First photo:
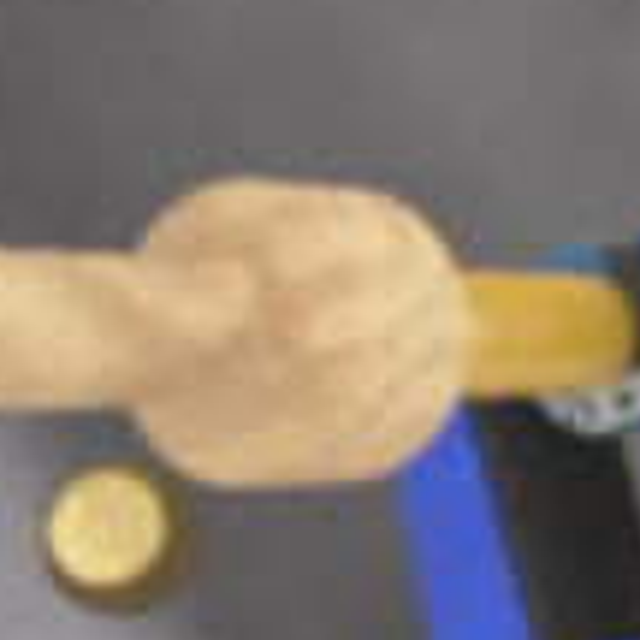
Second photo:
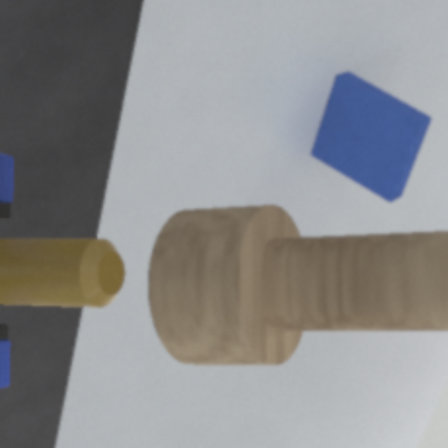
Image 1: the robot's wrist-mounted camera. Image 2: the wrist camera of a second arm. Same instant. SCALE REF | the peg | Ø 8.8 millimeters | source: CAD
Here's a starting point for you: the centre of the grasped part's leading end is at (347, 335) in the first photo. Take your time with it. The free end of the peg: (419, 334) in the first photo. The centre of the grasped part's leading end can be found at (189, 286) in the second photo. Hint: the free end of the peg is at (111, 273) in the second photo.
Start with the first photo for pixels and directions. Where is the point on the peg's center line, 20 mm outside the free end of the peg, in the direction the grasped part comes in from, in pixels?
(255, 333)
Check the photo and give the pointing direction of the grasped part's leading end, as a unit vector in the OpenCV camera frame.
[0.43, 0.02, 0.90]
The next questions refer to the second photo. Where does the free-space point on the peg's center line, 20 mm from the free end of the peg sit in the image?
(251, 275)
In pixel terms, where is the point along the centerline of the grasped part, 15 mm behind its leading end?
(302, 284)
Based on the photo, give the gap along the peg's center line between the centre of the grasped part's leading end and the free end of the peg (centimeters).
1.19
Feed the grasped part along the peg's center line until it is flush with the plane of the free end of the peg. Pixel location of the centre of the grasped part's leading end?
(108, 285)
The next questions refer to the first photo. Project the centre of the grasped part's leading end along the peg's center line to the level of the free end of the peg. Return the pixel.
(439, 335)
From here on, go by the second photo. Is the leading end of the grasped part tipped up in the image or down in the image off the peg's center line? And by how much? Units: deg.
2° down
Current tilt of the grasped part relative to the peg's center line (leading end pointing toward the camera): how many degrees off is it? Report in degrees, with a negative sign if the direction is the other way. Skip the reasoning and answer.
1
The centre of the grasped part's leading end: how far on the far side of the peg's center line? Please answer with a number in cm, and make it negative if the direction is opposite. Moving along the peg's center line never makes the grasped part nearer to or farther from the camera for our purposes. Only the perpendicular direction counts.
-0.06
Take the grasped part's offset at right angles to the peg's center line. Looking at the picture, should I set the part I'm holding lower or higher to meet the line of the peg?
higher
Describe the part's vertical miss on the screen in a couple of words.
Too far down
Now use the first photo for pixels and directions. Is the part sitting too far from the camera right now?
No
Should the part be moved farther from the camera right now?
Yes
